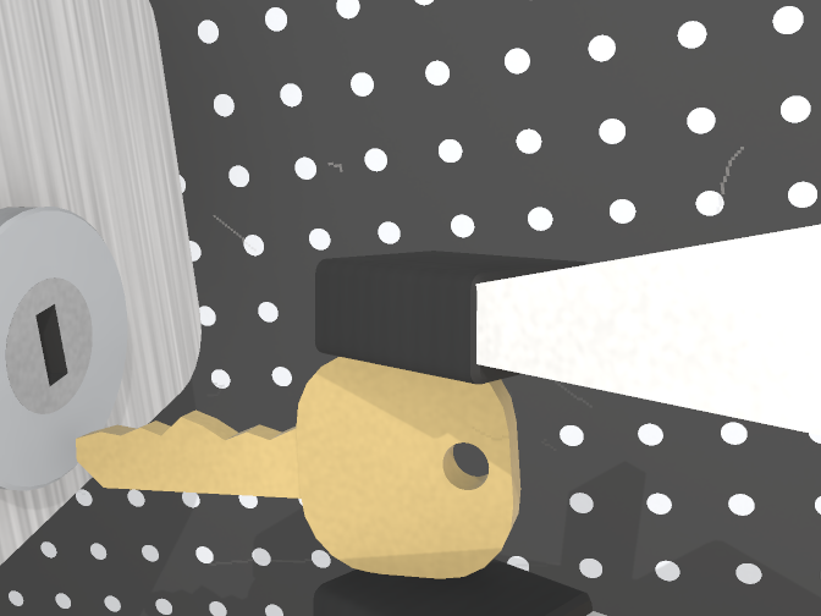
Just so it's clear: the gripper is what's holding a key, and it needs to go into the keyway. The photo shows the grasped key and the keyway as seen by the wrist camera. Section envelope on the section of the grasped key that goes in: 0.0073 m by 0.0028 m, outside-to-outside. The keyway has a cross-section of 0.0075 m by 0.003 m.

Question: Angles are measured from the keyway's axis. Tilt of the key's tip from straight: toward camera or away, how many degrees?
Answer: Away, 2°
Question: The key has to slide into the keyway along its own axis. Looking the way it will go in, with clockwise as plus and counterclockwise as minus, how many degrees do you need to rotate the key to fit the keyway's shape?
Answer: -15°
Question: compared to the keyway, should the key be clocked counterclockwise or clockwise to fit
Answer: counterclockwise
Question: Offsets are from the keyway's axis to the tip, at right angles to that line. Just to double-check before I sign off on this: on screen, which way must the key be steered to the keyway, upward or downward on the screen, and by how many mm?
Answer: Upward, 9.5 mm
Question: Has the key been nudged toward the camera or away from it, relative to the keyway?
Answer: Away from it
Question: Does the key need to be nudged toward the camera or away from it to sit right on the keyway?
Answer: Toward it
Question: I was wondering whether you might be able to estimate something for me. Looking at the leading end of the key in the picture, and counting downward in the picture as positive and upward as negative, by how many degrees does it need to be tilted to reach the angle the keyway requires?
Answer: -2°
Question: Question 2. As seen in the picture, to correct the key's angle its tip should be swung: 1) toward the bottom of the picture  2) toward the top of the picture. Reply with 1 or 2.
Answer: 2
